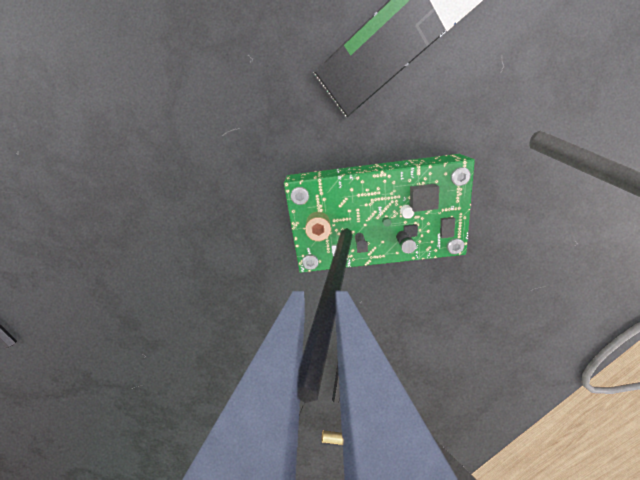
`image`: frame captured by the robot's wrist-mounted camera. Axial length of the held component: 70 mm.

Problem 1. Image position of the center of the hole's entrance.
[318, 229]
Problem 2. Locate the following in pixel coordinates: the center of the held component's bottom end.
[346, 233]
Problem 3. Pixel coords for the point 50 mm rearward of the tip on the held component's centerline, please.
[324, 320]
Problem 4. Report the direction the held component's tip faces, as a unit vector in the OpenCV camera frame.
[0.19, -0.43, 0.88]
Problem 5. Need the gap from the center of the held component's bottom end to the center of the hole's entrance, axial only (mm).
0.5 mm
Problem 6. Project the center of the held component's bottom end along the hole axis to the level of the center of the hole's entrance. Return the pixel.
[346, 232]
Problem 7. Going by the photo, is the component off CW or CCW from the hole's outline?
It's off 7.1° CW.
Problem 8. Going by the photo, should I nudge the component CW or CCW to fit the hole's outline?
Nudge it 7.1° CCW.
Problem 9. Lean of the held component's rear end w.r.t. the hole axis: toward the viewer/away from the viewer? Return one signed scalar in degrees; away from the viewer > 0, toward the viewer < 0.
0.2
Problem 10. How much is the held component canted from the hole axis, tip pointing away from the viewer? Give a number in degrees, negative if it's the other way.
-0.2
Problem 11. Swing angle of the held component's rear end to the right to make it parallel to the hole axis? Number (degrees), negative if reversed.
10.8
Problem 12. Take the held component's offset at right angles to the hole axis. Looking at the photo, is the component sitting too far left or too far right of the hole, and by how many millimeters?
Too far right, 10.9 mm
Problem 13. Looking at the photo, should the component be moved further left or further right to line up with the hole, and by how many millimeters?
Further left, 10.9 mm
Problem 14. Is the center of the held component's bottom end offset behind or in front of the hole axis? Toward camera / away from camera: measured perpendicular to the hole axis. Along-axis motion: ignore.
Behind
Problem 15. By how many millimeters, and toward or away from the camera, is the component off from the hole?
2.6 mm away from the camera.
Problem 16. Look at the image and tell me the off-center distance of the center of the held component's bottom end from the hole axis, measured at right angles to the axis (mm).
11.2 mm
